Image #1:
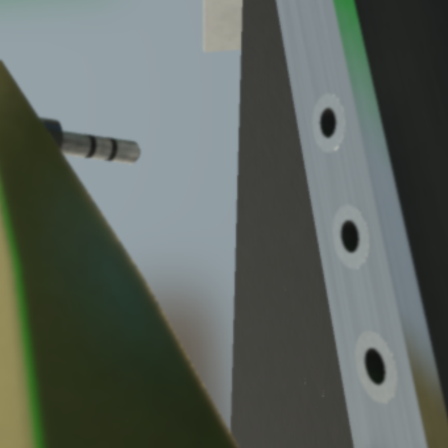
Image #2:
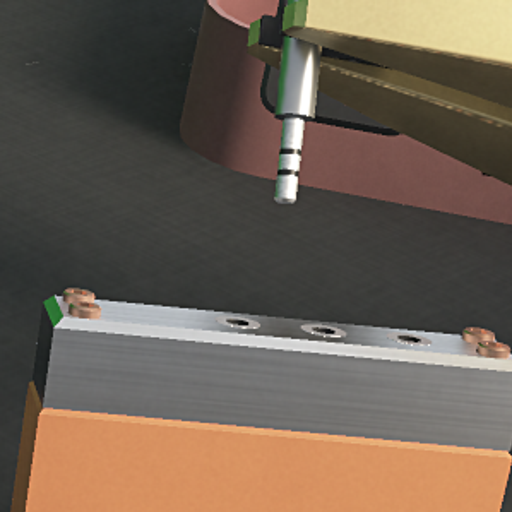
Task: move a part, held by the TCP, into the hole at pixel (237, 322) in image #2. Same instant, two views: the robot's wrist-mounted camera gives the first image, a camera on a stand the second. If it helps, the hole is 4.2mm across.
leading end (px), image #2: (284, 202)
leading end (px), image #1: (135, 152)
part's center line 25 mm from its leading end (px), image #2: (301, 51)
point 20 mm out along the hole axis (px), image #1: (176, 118)
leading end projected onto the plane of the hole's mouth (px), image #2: (259, 338)
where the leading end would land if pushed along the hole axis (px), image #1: (296, 157)
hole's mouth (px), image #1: (328, 122)
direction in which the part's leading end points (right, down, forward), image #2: [-0.10, 0.99, 0.05]
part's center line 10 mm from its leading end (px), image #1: (76, 144)
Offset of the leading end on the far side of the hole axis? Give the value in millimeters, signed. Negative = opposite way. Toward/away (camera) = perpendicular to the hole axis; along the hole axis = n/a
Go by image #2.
-9.3
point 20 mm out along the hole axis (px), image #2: (258, 208)
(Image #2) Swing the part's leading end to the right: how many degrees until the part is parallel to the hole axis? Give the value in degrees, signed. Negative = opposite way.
-4
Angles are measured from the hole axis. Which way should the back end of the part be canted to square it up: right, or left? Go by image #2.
It should be canted right.
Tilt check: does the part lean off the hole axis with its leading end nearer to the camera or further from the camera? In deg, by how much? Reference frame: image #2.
nearer, 20°
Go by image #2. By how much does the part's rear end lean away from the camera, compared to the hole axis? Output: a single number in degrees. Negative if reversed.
+20
